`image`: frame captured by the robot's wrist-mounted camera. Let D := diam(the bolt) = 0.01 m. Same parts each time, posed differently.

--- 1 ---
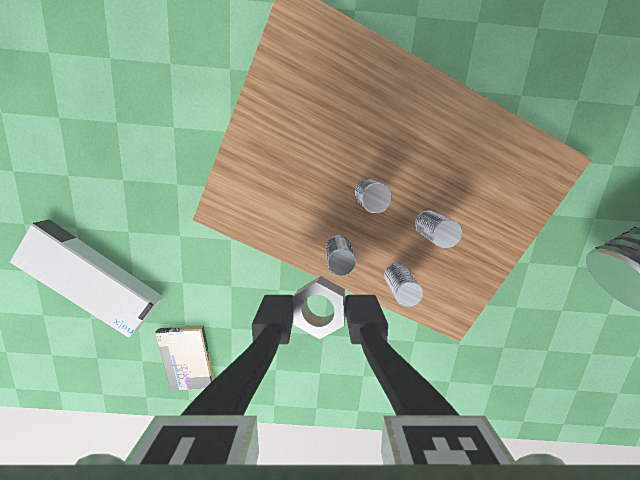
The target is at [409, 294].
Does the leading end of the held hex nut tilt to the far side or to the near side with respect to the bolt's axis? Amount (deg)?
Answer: Far side, 11 deg
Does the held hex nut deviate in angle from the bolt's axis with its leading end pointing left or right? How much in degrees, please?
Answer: Right, 6 deg
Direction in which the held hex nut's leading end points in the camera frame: [0.16, -0.12, 0.98]

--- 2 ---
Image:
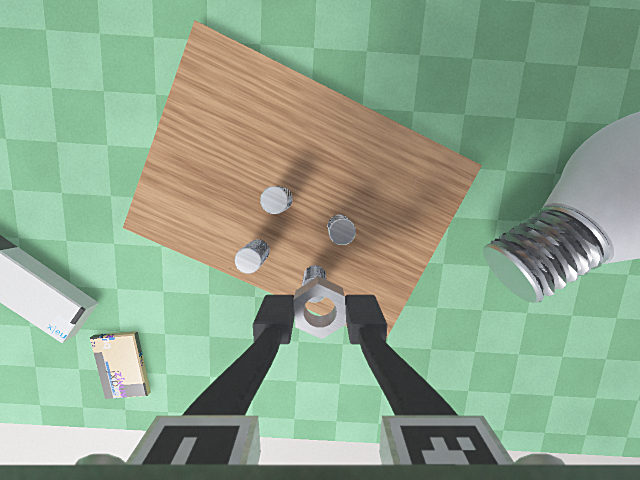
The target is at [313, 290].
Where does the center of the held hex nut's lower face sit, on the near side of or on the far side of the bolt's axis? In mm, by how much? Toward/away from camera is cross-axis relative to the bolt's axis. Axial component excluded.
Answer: Far side, 0.8 mm
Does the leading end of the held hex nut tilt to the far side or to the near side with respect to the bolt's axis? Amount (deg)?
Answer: 0 deg
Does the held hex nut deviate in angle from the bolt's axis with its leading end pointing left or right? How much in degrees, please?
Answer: 0 deg
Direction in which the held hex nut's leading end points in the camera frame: [0.00, -0.17, 0.98]

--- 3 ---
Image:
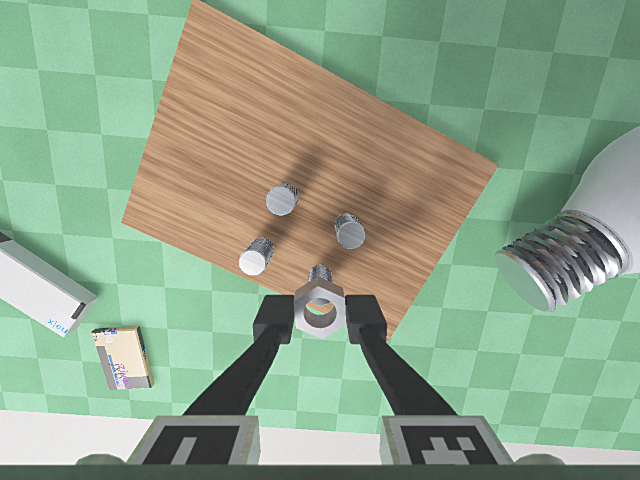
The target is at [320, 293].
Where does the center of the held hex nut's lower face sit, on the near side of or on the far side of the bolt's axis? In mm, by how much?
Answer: 0.0 mm
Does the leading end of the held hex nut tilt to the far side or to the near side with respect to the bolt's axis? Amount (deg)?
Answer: 0 deg
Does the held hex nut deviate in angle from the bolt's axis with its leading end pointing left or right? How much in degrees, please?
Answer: 0 deg
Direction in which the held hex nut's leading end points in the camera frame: [0.00, -0.25, 0.97]

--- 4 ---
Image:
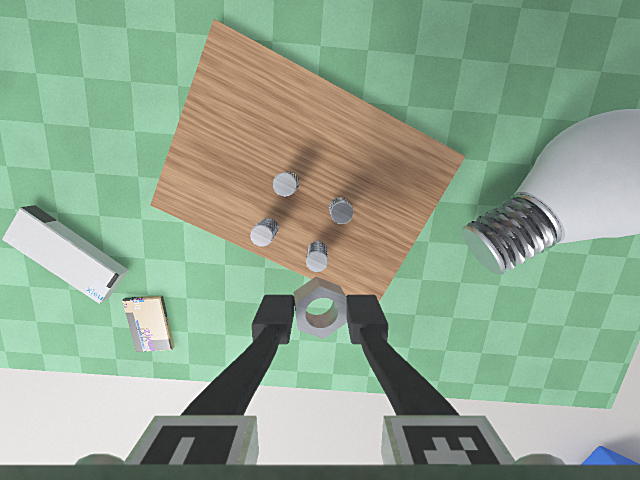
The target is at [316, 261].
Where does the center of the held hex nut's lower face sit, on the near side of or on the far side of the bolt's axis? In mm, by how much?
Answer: Far side, 4.0 mm
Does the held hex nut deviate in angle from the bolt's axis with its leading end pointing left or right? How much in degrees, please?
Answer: Left, 9 deg
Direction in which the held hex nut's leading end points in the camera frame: [-0.16, -0.25, 0.96]

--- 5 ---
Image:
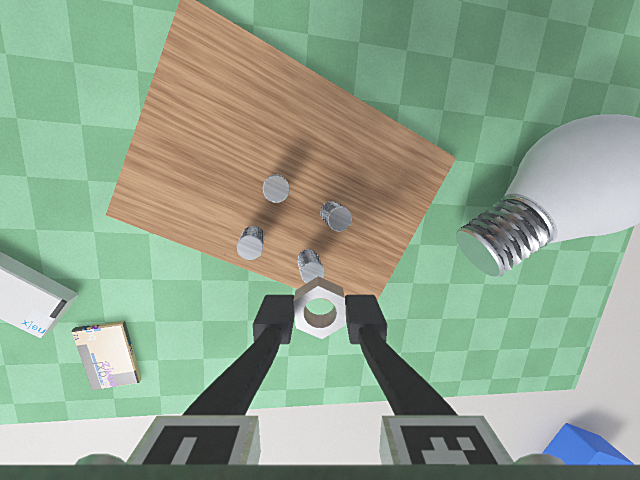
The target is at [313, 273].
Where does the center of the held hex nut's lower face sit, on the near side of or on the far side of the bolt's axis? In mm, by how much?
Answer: Far side, 2.9 mm
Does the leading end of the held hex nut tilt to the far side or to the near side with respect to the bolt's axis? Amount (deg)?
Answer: Far side, 3 deg
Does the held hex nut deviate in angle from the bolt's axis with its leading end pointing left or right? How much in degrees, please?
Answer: Right, 8 deg
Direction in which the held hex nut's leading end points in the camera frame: [0.00, -0.25, 0.97]
